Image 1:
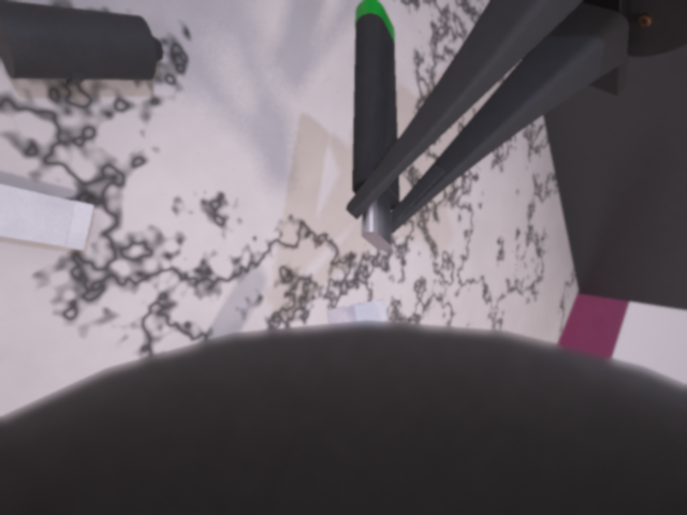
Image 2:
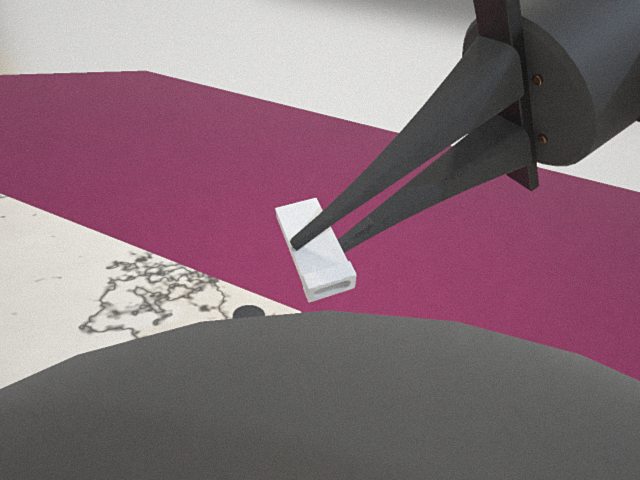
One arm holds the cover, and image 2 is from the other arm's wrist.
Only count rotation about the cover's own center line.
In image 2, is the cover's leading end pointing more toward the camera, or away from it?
Toward
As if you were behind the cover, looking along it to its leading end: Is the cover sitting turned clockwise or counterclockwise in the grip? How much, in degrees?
27 deg counterclockwise
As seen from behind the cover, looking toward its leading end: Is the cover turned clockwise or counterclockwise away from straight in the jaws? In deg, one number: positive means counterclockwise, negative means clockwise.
27
